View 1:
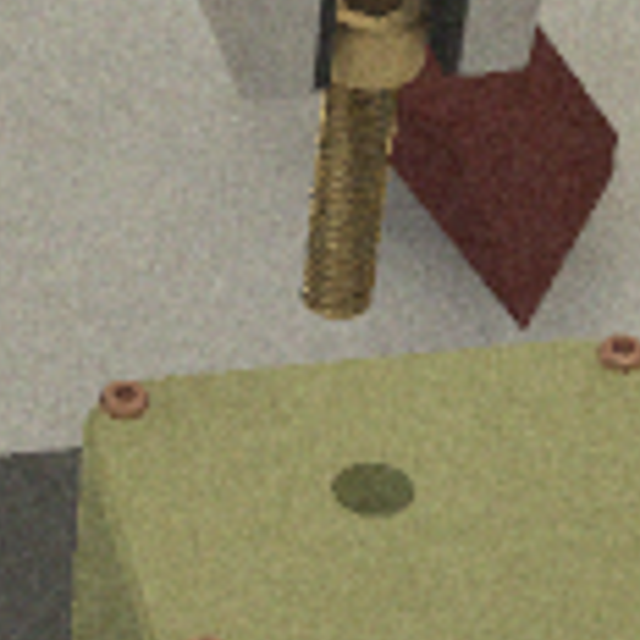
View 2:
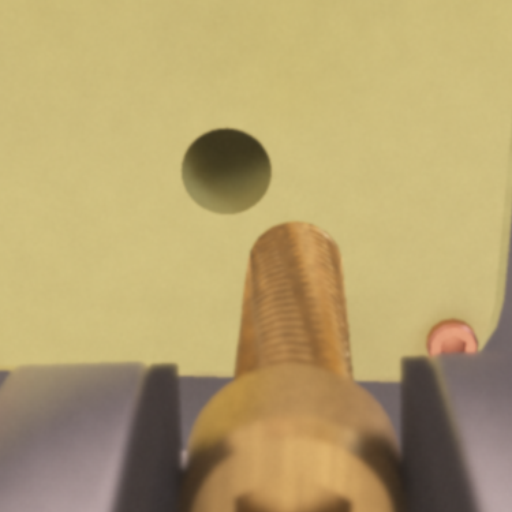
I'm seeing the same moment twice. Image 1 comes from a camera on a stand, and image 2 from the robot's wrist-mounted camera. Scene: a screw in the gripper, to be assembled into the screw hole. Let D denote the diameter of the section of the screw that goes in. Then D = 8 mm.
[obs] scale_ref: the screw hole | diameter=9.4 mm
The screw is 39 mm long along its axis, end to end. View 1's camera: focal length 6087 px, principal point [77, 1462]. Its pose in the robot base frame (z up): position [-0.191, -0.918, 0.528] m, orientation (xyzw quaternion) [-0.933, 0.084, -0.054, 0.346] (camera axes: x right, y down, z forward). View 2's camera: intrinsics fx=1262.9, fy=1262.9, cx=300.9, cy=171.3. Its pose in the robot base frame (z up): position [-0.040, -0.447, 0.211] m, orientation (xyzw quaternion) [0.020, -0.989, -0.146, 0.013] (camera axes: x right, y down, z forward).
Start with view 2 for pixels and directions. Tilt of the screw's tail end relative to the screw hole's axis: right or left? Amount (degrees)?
Left, 1°

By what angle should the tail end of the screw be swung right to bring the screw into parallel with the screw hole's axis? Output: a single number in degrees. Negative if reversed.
1
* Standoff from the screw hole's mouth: 28.0 mm
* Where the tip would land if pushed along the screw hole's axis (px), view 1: [317, 499]
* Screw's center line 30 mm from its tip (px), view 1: [363, 69]
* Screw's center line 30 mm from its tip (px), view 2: [293, 445]

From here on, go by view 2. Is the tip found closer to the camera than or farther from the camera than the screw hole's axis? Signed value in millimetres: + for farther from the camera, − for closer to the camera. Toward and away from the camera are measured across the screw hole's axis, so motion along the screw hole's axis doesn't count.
-0.7
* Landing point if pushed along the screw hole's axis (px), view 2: [290, 167]
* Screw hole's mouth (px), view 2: [226, 171]

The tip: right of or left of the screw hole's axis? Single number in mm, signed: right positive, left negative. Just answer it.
6.6

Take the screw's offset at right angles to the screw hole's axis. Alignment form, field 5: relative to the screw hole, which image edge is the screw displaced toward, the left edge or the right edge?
Right edge
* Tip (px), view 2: [294, 264]
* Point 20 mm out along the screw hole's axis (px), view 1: [388, 348]
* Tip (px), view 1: [336, 299]
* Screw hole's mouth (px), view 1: [373, 489]

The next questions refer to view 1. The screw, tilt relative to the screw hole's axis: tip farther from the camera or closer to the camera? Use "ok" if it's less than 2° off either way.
ok

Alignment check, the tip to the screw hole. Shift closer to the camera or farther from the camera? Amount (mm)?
Farther, 2.6 mm

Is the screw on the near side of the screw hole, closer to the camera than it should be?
Yes
